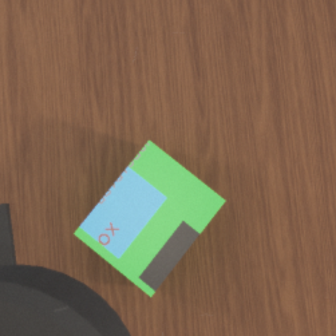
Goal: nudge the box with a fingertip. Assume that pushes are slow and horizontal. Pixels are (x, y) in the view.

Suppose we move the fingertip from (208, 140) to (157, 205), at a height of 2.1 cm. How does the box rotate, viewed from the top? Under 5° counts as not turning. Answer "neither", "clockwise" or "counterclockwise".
neither
